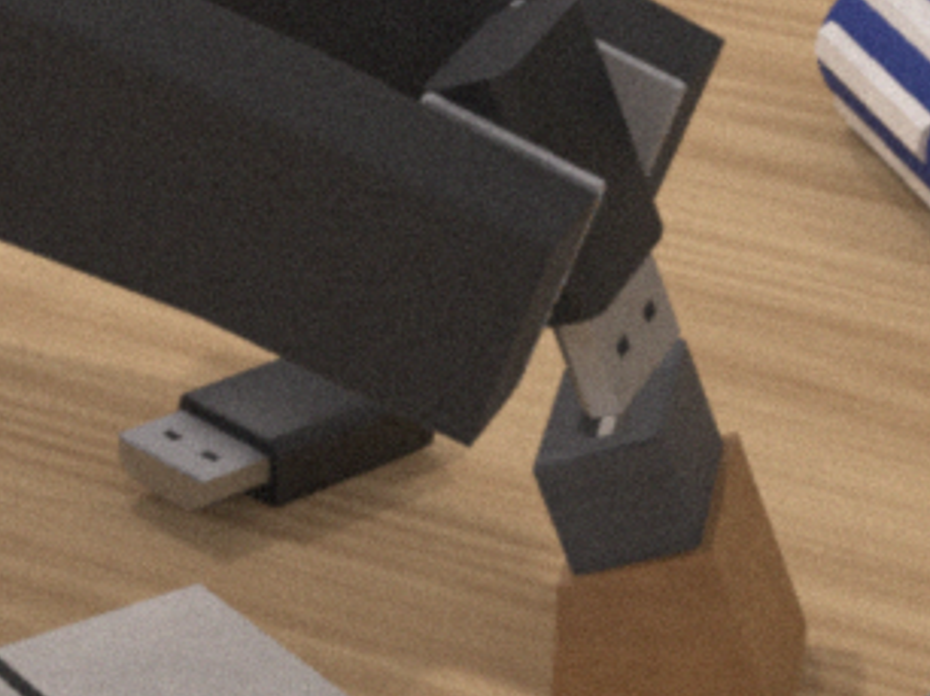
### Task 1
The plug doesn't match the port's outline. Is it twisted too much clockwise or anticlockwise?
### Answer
clockwise
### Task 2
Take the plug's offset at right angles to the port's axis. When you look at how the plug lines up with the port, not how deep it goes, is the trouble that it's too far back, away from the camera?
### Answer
No
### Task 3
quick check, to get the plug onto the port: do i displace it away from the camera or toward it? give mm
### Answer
away from the camera, 22.8 mm
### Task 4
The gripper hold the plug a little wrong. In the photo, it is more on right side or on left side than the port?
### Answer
Right side
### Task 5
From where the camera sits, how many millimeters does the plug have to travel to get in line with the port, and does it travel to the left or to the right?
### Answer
2.2 mm, to the left
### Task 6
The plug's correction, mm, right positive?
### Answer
-2.2 mm
